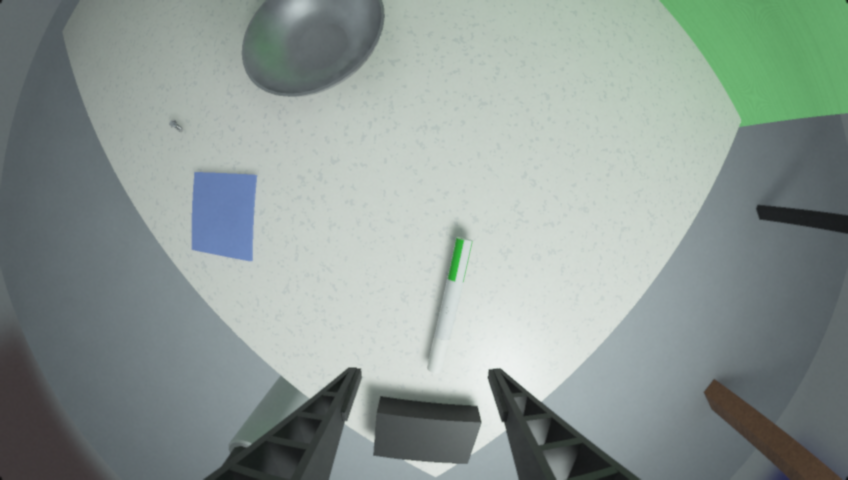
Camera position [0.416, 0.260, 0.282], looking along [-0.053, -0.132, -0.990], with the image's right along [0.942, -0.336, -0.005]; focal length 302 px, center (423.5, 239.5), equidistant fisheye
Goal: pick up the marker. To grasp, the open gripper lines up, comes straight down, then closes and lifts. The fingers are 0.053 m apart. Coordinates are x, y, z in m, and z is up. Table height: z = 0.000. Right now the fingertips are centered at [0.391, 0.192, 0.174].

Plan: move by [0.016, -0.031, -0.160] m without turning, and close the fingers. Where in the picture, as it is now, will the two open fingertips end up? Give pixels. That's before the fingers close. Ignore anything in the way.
[424, 300] and [479, 300]

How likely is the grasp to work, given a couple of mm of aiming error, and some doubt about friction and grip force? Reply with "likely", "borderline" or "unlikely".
unlikely
